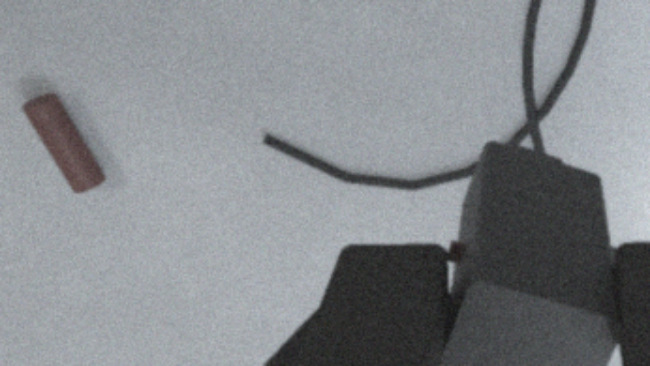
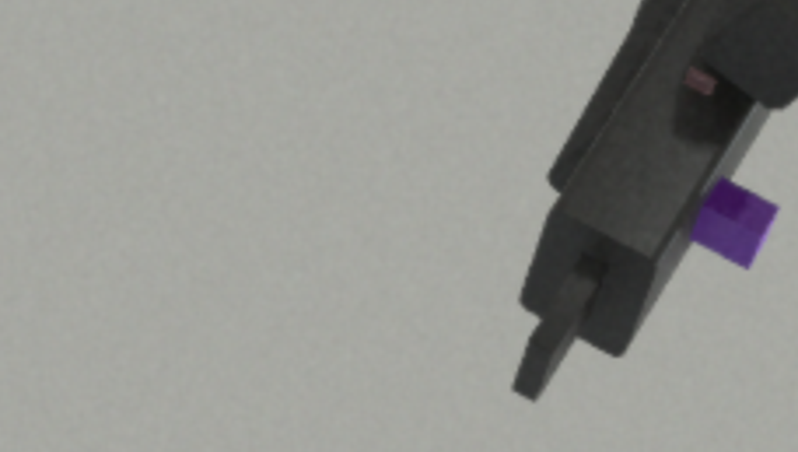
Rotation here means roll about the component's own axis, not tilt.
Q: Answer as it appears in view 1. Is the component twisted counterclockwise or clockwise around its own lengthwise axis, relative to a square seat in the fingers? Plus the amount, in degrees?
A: Clockwise, 20 degrees
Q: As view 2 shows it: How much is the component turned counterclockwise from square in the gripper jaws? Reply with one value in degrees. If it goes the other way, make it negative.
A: 20
